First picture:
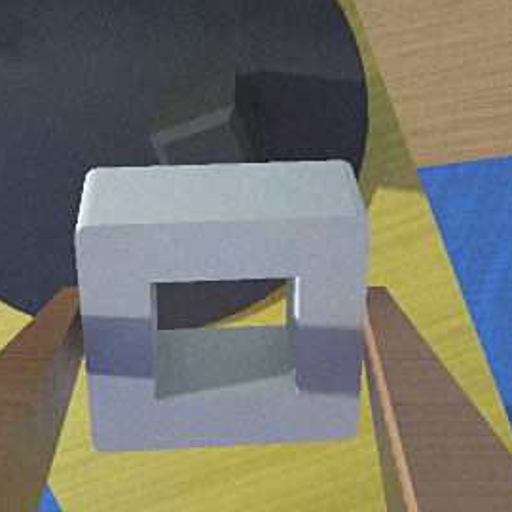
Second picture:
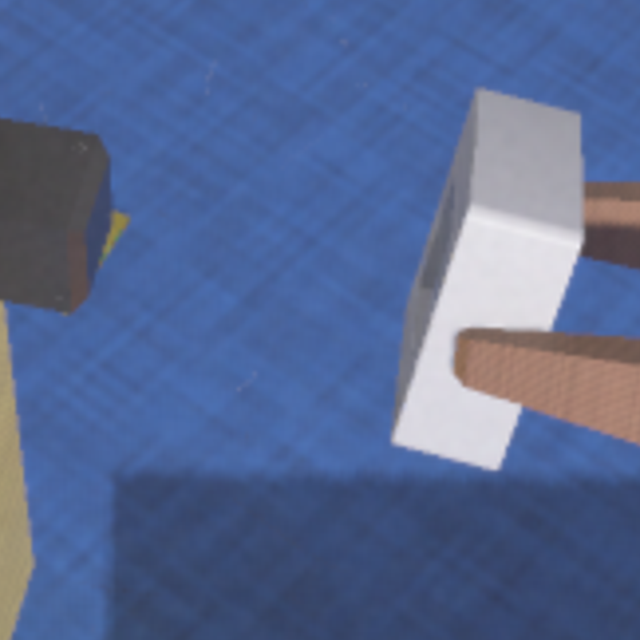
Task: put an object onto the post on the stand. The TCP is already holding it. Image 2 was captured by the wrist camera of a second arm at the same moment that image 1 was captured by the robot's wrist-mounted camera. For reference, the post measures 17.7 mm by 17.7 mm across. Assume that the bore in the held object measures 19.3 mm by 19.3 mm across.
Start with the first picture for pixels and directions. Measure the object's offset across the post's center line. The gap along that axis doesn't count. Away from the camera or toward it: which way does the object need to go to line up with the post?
away
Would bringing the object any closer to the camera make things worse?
Yes
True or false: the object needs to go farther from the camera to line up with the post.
True
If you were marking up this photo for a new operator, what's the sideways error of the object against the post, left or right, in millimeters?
Right, 3.6 mm
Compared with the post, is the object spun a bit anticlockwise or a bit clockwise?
clockwise
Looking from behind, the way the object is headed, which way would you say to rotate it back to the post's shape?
Counterclockwise.
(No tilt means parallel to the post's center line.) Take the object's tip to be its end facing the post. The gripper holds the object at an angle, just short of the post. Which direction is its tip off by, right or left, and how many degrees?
Left, 4 degrees
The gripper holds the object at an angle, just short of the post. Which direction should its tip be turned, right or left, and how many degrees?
Right, 4 degrees
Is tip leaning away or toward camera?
toward
